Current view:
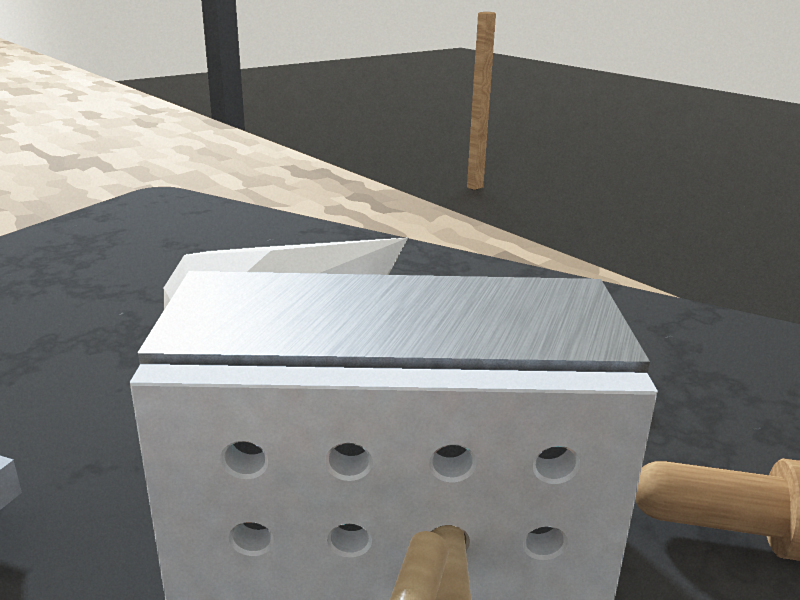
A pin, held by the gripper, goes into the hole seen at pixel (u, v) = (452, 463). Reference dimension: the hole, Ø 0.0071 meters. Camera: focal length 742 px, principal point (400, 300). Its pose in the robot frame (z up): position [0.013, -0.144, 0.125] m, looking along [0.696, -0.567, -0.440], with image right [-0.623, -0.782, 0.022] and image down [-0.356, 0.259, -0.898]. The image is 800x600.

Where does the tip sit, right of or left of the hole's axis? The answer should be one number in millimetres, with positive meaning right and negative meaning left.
-5.0
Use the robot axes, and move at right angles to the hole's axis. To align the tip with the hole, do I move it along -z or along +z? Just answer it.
+z
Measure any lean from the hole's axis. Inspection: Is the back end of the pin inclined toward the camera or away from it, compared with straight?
The back end is inclined 2° toward the camera.
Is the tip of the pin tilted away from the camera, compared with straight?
Yes
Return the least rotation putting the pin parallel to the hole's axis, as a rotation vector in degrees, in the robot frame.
[0, -1, 15]
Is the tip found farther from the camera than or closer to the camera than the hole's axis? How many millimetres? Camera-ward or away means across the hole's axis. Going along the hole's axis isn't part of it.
5.3 mm farther
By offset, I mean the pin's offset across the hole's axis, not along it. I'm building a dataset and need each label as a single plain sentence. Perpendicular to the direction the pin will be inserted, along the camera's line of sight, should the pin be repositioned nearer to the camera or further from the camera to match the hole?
It should be repositioned nearer to the camera.
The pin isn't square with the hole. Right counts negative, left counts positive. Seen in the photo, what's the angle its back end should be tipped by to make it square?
-15°
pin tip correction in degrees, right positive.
-15
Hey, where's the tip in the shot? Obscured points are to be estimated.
(429, 546)
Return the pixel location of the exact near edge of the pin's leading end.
(428, 531)
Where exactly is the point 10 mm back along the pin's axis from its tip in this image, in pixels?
(414, 593)
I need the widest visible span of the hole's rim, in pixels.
40
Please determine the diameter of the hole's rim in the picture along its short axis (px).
32
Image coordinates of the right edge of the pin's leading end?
(448, 549)
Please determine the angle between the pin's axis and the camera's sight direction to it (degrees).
45
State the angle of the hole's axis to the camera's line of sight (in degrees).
39
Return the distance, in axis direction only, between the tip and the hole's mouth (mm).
13.8
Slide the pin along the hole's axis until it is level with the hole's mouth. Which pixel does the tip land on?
(426, 489)
